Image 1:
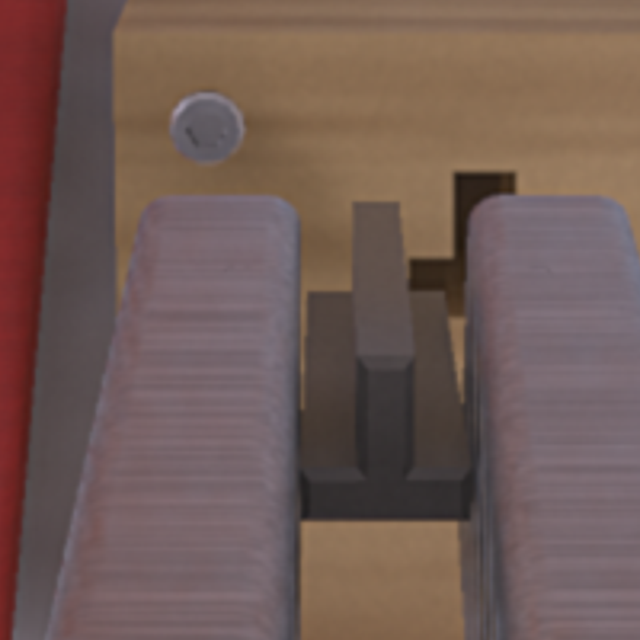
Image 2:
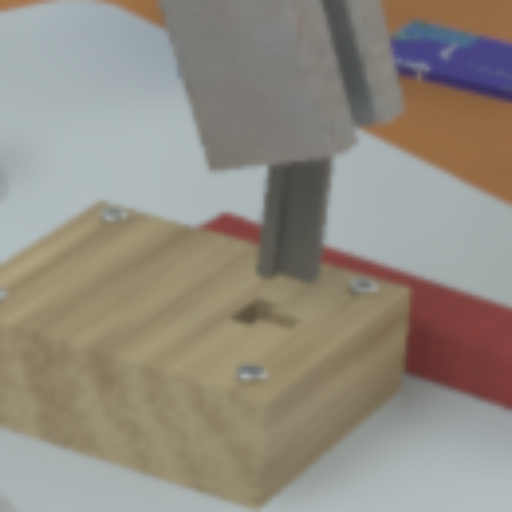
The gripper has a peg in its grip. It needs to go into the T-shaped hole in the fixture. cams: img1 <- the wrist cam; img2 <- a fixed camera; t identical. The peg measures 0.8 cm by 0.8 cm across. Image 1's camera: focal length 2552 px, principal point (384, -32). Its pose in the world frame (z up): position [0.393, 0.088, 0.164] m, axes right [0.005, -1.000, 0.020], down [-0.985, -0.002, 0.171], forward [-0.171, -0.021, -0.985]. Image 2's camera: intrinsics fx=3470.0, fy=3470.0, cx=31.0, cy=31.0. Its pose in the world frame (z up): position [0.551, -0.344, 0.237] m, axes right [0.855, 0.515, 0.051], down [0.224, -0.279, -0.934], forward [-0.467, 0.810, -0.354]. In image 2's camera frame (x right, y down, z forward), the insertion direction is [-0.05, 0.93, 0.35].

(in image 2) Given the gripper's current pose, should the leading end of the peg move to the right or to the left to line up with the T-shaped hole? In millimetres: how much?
left, 3 mm

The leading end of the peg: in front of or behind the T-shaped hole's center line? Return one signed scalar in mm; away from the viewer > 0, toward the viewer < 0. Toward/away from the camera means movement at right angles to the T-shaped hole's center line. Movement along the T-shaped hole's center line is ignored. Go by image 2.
6

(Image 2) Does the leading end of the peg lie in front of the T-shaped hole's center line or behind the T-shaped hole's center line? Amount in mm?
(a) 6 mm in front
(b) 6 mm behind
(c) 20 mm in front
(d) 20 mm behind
b

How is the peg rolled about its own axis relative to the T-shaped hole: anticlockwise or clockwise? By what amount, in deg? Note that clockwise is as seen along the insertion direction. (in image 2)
0 degrees

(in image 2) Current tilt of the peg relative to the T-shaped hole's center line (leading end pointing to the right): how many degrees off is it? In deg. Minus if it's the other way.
-2

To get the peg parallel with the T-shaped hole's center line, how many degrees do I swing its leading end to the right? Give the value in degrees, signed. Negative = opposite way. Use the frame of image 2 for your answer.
2

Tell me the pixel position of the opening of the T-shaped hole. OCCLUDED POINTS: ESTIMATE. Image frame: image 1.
(484, 245)

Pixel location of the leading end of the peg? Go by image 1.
(375, 267)

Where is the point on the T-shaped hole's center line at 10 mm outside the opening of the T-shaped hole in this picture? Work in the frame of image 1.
(494, 295)

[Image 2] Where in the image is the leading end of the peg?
(291, 275)

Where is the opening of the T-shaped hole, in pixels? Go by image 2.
(269, 316)

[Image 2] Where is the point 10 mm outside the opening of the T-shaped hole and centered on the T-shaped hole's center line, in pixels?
(274, 255)

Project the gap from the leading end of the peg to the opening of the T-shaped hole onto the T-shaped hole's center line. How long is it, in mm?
4 mm

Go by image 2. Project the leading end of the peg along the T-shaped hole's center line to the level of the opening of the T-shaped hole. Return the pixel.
(289, 301)

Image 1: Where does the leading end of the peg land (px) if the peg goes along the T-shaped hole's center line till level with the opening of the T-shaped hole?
(374, 246)

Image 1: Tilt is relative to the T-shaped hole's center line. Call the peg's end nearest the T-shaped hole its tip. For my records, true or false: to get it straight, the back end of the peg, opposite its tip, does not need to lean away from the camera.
False

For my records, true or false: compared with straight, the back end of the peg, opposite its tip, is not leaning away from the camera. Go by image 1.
True
